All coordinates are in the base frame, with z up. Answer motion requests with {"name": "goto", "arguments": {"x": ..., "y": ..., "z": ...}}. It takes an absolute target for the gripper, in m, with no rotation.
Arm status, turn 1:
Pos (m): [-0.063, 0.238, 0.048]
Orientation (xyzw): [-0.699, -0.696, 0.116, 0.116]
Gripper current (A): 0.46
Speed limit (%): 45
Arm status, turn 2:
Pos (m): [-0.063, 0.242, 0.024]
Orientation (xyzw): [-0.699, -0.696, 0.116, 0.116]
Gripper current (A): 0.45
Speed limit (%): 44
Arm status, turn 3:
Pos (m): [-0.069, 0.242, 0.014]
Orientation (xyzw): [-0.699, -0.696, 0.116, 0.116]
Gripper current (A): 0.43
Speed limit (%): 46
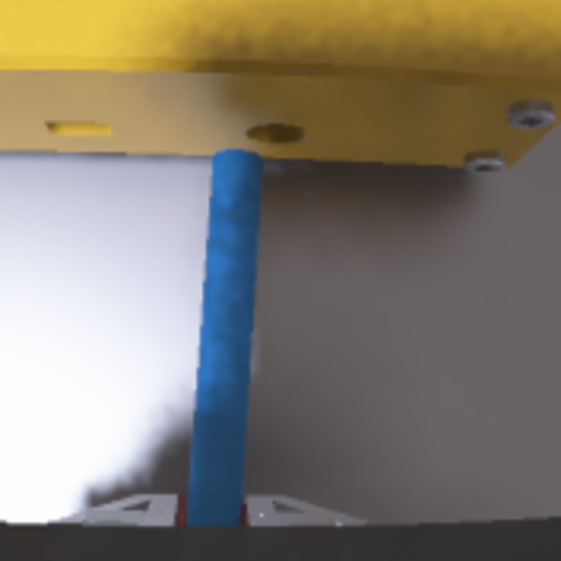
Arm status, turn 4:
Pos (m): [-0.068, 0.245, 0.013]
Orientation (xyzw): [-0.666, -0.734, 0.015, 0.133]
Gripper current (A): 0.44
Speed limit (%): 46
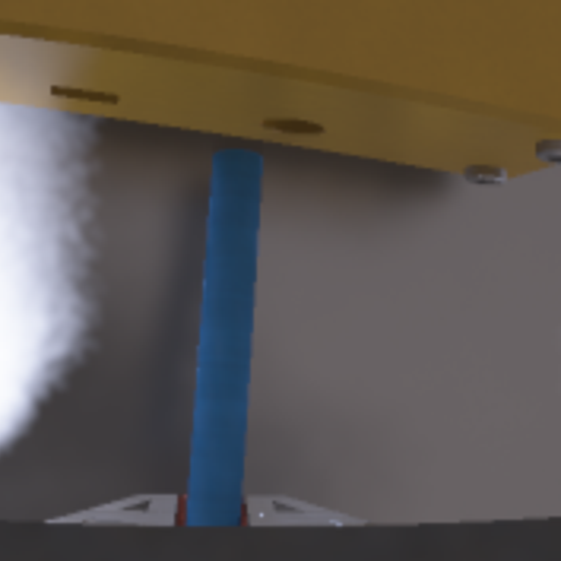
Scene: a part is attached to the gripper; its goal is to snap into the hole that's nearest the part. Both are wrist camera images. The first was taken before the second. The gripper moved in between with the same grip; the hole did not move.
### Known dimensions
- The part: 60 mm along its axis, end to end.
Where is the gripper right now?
[-0.068, 0.245, 0.013]
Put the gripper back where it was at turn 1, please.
{"name": "goto", "arguments": {"x": -0.063, "y": 0.238, "z": 0.048}}
